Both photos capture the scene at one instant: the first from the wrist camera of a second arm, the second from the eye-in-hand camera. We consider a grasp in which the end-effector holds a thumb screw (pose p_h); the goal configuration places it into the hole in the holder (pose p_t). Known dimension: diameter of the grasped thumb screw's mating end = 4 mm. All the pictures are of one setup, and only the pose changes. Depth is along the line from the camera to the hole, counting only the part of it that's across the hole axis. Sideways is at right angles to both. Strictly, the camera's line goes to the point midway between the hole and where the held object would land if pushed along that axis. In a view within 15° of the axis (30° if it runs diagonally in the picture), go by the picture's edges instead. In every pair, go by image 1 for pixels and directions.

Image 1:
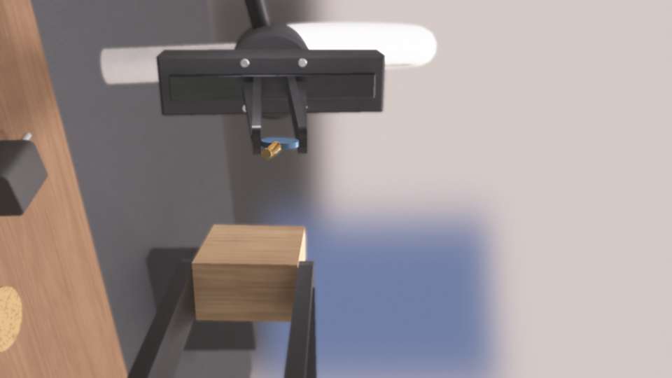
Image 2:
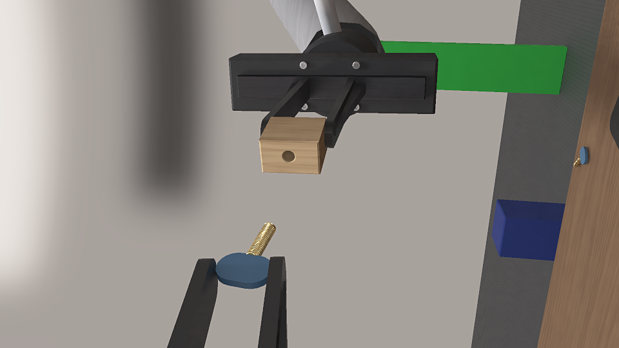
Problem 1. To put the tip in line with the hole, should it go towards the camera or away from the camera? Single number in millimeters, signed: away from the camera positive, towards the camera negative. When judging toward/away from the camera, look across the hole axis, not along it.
6
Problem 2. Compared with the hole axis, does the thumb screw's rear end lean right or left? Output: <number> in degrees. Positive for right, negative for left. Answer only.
9
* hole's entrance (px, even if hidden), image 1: [261, 247]

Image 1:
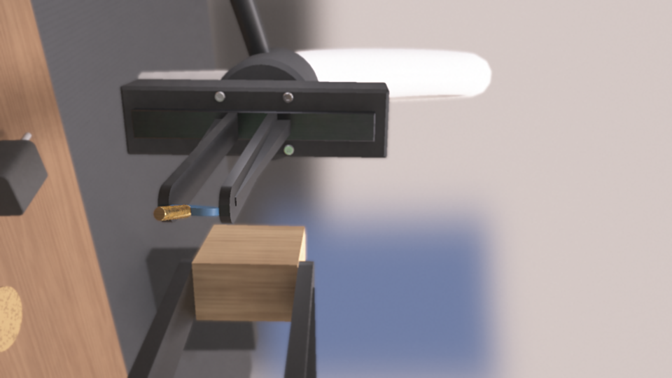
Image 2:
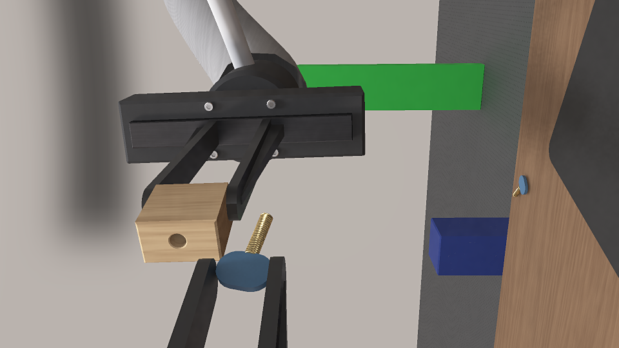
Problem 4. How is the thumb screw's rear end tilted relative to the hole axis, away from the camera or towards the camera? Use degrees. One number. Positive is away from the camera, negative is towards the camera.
8
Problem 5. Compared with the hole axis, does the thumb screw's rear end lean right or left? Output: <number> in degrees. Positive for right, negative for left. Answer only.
22
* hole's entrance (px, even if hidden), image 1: [261, 247]

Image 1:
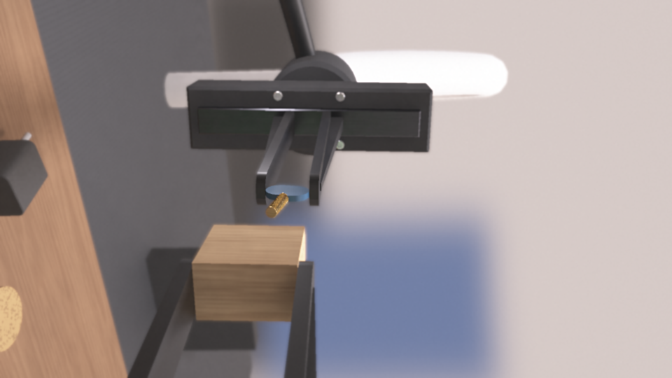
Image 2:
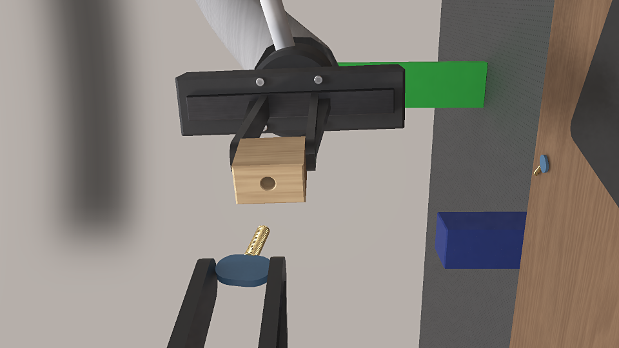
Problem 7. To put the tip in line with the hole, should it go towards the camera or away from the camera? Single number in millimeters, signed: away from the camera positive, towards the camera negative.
-1
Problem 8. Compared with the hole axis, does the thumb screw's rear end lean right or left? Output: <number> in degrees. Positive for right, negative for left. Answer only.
10
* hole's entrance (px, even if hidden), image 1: [261, 247]
